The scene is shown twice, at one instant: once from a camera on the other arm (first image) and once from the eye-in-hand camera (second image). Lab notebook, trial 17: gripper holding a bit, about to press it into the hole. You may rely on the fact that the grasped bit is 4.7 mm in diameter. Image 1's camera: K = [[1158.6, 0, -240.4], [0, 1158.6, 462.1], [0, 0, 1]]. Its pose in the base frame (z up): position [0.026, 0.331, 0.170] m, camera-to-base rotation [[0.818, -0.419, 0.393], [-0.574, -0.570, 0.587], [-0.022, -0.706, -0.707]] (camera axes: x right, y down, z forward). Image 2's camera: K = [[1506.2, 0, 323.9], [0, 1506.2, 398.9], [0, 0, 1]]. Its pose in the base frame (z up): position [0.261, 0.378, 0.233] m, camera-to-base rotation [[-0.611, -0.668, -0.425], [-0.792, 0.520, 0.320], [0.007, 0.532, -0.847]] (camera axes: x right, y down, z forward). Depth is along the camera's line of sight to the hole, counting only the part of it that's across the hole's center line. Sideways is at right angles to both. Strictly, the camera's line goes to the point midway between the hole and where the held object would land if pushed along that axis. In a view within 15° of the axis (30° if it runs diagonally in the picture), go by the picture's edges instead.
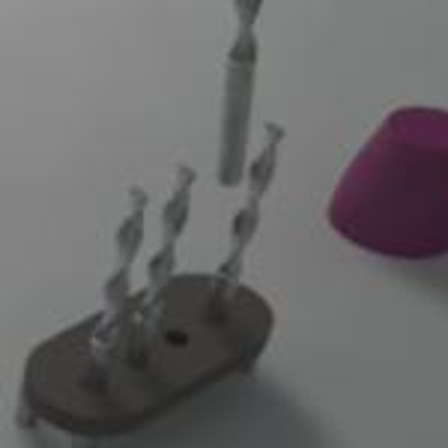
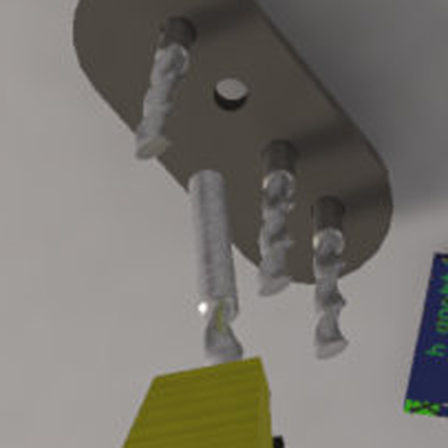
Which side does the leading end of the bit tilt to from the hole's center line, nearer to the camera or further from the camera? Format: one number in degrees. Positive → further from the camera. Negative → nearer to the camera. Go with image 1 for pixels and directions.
10

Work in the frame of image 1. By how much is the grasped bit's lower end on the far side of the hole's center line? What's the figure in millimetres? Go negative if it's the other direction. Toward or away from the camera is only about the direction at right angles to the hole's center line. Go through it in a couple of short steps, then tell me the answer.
Image 1: leading end at (229, 180), hole at (175, 338)
Image 2: leading end at (206, 183), hole at (230, 95)
Let g be the gap along the axis, d the offset away from image 1's camera, and s the offset to the right in image 1
s ≈ 1.2 mm
In image 1 it looks 30.6 mm out along the axis: 0.8 g + 0.6 d = 30.6
In image 2 it looks -1.7 mm across the axis (right is positive): -0.98 d + 0.22 s = -1.7
Solving: g = 36.7 mm, d = 2.0 mm
Answer: 2.0

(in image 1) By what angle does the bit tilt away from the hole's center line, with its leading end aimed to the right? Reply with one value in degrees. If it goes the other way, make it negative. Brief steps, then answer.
Leading end at (229, 180)
30 mm back along its center line: (243, 37)
If it were straight, that would be at (276, 24)
The difference has a component of 27.9 px to the left
At about 6.27 px/mm, that's 27.9 / 6.27 = 4.4 mm
Its back end leans asin(4.4 / 30) = 8° that way, so its leading end points to the right
Answer: 8
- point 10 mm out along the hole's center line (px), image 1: (187, 299)
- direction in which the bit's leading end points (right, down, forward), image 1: [0.23, 0.62, 0.75]
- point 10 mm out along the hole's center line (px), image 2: (227, 119)
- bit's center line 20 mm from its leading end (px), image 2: (216, 279)
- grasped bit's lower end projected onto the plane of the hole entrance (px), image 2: (220, 83)
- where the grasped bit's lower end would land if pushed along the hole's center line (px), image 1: (183, 334)
